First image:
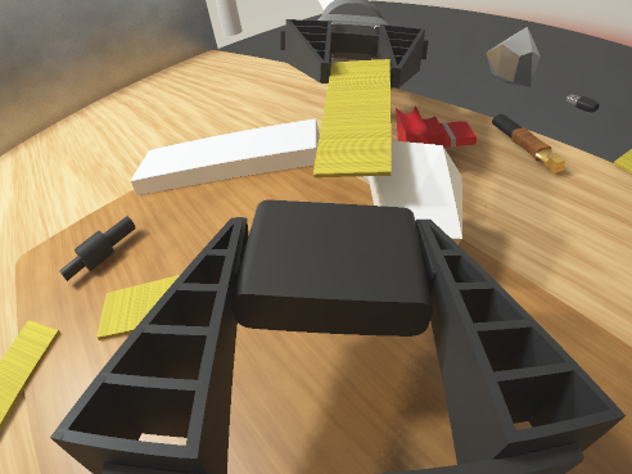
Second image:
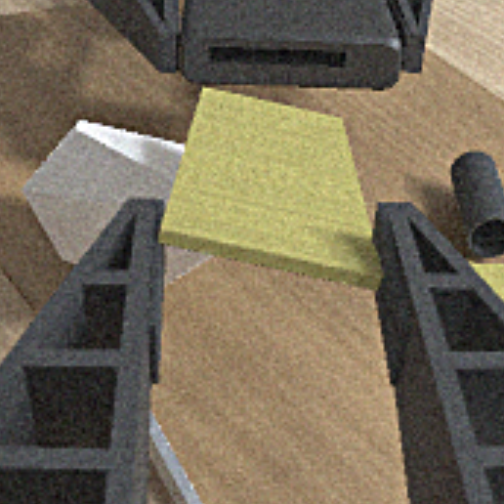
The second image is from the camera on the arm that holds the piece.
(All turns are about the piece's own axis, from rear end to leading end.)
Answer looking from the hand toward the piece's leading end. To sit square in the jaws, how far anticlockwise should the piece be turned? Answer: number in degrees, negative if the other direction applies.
11
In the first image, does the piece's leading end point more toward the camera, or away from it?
Toward
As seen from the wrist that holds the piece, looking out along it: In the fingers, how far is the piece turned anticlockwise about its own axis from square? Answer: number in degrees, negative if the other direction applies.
-11
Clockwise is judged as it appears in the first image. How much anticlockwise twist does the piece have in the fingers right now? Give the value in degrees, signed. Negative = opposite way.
11
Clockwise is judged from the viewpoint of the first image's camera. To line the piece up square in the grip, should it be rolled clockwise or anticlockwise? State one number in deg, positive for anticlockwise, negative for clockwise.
-11
